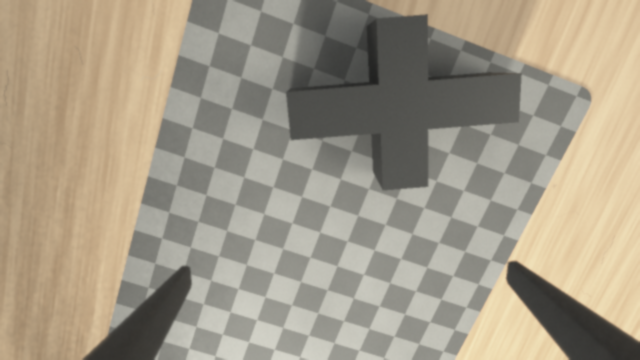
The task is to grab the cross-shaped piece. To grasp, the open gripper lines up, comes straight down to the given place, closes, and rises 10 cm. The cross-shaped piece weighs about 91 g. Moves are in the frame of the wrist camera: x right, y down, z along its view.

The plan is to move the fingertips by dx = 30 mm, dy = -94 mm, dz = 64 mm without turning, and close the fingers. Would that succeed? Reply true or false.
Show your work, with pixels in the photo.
Open fingertips: (299, 41) and (506, 39)
Their height above the table: 7 mm
Way in: clear.
The fingers overlap it by 25 mm from their tips.
Width at the pads: 20 mm
Once gripped, the pads press on it head-on.
Weight: about 91 g
Center of mass: (396, 104), 28 mm horizontally from the middle of where it's gripped
The pads can hold that.
Answer: true

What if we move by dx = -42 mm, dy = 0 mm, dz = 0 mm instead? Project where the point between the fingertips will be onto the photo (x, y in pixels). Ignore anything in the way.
(214, 273)

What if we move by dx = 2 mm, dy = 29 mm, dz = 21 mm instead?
(349, 341)

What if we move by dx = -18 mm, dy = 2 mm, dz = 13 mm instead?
(292, 271)

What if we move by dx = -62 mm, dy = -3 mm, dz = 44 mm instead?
(192, 242)

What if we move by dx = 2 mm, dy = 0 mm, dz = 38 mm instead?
(347, 251)

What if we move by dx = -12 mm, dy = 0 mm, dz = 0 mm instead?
(308, 273)

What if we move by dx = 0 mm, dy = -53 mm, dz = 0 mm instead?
(349, 100)
